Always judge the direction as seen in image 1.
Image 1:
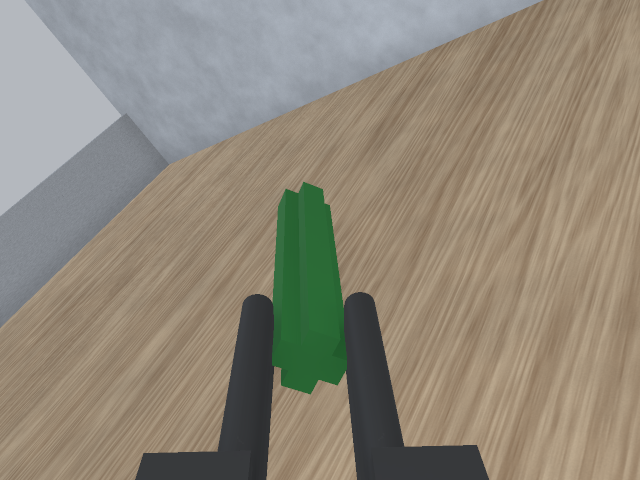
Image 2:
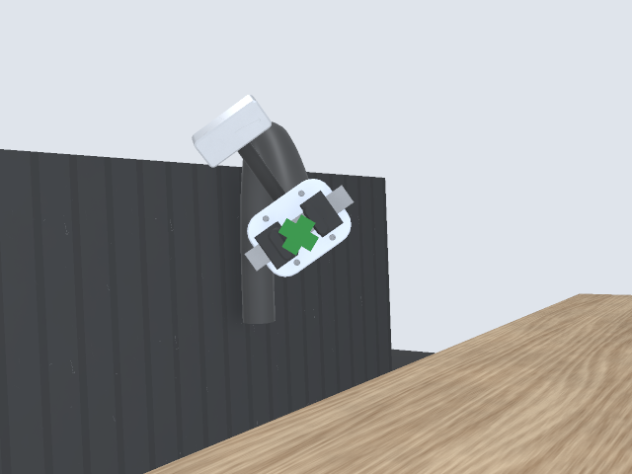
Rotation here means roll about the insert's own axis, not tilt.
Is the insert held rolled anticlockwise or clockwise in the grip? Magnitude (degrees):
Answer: clockwise, 24°
